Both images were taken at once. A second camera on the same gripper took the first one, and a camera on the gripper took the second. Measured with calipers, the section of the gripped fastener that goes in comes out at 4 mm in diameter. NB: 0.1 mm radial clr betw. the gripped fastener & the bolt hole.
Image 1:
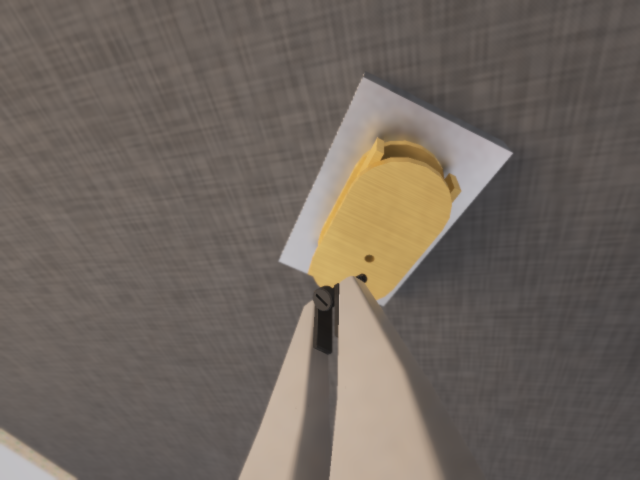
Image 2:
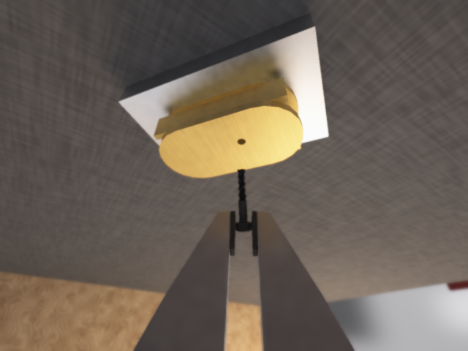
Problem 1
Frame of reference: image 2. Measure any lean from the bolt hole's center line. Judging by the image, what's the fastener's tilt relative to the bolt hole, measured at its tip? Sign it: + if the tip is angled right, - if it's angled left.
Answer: -3°
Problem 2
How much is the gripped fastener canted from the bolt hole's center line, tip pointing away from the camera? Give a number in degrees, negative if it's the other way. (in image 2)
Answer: -35
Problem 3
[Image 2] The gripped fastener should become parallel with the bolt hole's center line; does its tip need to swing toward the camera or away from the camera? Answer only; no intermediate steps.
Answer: away
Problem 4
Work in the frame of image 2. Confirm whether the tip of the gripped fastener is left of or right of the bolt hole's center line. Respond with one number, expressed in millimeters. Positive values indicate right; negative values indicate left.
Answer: -0.1
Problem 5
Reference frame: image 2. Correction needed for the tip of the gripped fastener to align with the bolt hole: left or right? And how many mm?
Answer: 0.1 mm right
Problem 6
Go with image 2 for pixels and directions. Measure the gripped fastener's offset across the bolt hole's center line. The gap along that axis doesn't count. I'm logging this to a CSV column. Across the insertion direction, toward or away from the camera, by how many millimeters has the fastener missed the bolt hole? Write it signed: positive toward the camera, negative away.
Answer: -2.7
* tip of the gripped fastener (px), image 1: [363, 278]
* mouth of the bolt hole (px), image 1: [369, 258]
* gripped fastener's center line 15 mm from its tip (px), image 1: [343, 288]
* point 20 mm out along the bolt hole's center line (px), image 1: [367, 292]
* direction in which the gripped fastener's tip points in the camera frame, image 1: [0.57, -0.15, 0.80]
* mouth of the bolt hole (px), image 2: [241, 141]
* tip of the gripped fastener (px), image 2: [241, 169]
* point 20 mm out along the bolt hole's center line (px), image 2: [241, 174]
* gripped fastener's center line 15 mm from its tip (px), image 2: [242, 201]
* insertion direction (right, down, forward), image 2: [0.02, -0.81, 0.59]
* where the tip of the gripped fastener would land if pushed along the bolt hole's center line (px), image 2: [241, 145]
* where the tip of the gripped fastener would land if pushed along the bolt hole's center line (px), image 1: [365, 254]
